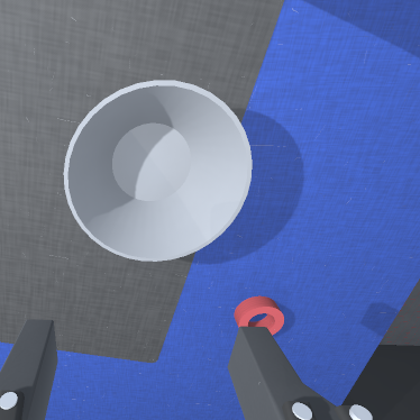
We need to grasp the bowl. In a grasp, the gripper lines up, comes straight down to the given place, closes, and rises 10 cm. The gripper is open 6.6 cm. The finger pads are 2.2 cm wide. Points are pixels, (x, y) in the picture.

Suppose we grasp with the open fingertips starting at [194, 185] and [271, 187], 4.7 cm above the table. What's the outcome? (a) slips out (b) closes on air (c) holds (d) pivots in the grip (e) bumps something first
d
